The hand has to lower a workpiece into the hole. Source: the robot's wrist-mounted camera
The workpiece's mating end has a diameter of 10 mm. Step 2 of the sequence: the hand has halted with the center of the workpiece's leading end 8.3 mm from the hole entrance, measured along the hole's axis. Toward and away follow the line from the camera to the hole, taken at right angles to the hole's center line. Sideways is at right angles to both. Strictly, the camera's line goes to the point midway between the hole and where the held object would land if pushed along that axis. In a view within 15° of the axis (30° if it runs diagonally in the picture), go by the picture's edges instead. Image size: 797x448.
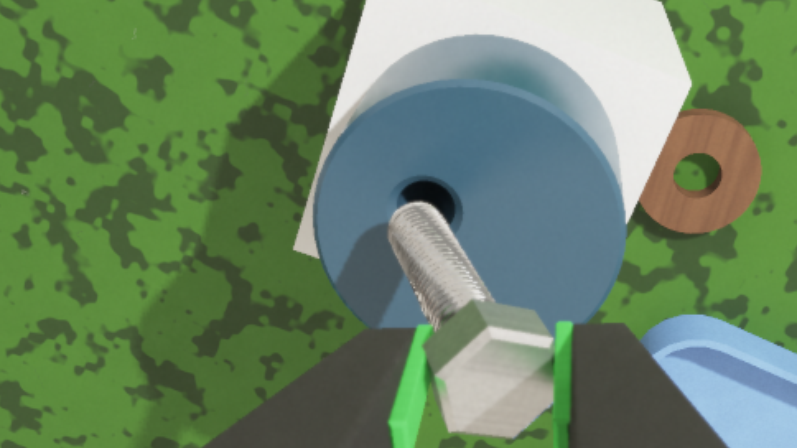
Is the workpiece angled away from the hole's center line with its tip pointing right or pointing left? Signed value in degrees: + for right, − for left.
-19

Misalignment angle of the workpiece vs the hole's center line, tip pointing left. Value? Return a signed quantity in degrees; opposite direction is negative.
19

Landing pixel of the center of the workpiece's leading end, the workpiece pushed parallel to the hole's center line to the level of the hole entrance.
[422, 208]

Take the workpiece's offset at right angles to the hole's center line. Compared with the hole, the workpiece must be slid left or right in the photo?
Right

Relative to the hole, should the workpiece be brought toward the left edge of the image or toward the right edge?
It should be brought toward the right edge.

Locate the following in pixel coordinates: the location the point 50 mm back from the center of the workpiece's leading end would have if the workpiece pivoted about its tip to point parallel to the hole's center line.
[359, 392]

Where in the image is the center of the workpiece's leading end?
[415, 227]

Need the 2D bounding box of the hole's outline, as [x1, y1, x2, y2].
[395, 183, 454, 238]

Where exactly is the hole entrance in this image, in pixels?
[424, 211]

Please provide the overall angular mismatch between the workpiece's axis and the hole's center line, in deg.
20°
